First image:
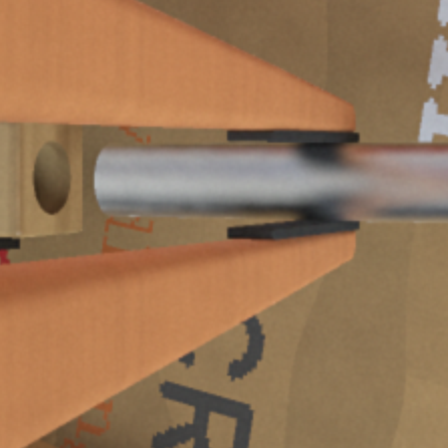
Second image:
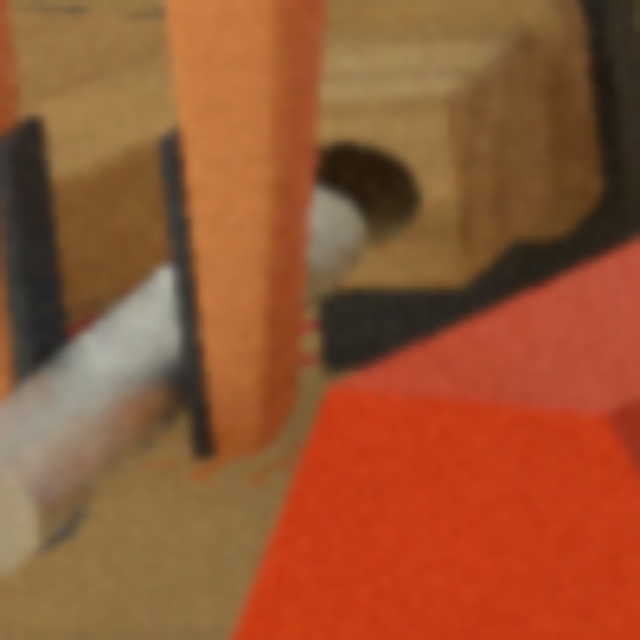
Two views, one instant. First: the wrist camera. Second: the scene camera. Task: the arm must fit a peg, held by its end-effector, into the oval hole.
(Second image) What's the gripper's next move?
It's lined up and straight, so slide it straight in.
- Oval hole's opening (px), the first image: (52, 177)
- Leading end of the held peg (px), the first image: (111, 179)
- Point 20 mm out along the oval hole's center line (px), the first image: (177, 178)
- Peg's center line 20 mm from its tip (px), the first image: (242, 180)
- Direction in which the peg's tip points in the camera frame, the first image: [-0.93, 0.00, 0.36]
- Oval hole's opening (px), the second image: (348, 195)
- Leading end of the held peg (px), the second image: (296, 237)
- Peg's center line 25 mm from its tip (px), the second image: (163, 351)
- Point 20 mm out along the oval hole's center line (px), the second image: (245, 283)
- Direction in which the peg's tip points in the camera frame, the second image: [0.24, -0.14, 0.96]
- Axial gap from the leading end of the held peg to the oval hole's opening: 9.7 mm
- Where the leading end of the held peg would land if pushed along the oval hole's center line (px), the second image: (345, 195)
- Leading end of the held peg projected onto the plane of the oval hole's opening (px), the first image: (52, 179)
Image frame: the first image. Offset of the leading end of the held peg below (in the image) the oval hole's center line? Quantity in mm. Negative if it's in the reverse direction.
+0.2
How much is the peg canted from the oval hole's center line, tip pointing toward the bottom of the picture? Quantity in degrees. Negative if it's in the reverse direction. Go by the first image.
+0.1
